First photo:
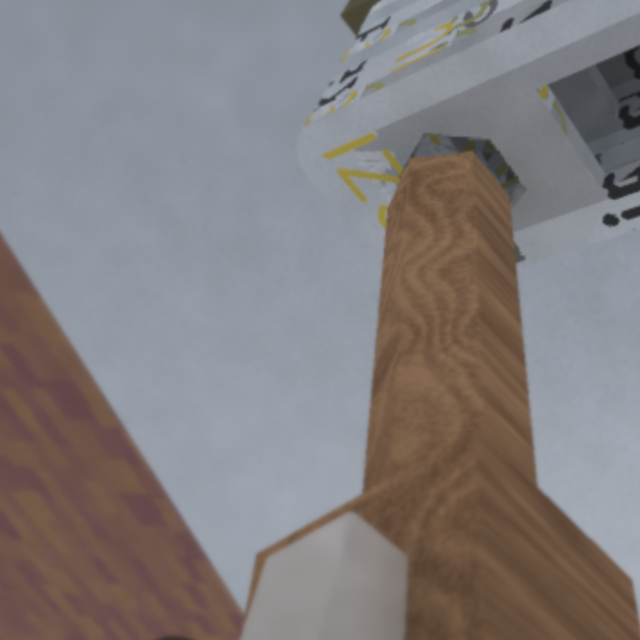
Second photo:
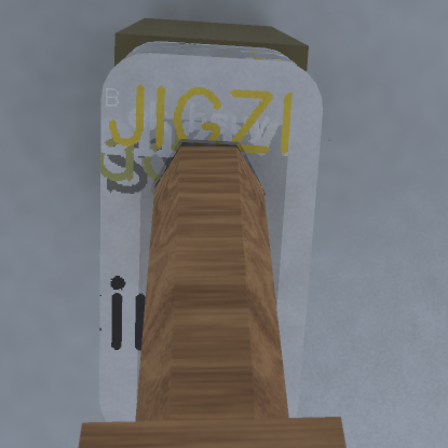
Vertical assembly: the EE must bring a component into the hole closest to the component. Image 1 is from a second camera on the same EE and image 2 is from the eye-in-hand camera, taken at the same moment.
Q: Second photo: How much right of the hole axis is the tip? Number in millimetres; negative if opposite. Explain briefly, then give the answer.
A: Tip at [209, 187], hole at [207, 190]
Gap along the axis ≈ 4.2 mm
Pushed straight in, it lands at [209, 183]
Its miss has a component of 1.2 px right
Scale that way ≈ 5.11 px/mm
Offset = 1.2 / 5.11 = 0.2 mm
Answer: 0.2
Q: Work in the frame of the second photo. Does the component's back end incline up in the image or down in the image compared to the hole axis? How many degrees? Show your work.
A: Tip at [209, 187]
50 mm back along its center line: [211, 355]
If it were straight, that would be at [212, 261]
The difference has a component of 99.1 px down in the image
At about 6.55 px/mm, that's 99.1 / 6.55 = 15.1 mm
Its back end leans asin(15.1 / 50) = 18° that way, so its tip points up in the image
Answer: Down, 18 degrees
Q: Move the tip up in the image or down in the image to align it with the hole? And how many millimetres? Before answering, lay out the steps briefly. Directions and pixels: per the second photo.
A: Tip at [209, 187], hole at [207, 190]
Gap along the axis ≈ 4.2 mm
Pushed straight in, it lands at [209, 183]
Its miss has a component of 7.4 px up in the image
Scale that way ≈ 5.01 px/mm
Offset = 7.4 / 5.01 = 1.5 mm
Answer: Down, 1.5 mm
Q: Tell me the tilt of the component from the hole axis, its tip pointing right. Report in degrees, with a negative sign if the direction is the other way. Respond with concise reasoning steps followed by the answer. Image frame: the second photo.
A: Tip at [209, 187]
50 mm back along its center line: [211, 355]
If it were straight, that would be at [212, 261]
The difference has a component of 3.0 px left
At about 6.99 px/mm, that's 3.0 / 6.99 = 0.4 mm
Its back end leans asin(0.4 / 50) = 0° that way
Answer: 0
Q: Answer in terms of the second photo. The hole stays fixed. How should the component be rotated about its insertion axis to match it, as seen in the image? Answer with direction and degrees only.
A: clockwise 3 degrees
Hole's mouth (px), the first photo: [461, 182]
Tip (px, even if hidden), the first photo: [448, 200]
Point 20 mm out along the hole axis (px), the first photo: [432, 261]
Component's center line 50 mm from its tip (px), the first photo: [449, 394]
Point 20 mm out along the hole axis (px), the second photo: [208, 214]
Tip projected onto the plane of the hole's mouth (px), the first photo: [454, 185]
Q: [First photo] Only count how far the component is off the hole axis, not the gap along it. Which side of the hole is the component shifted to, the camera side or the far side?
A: The far side, 1.1 mm.
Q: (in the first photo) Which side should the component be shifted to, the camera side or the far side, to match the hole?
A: The camera side, 1.1 mm.
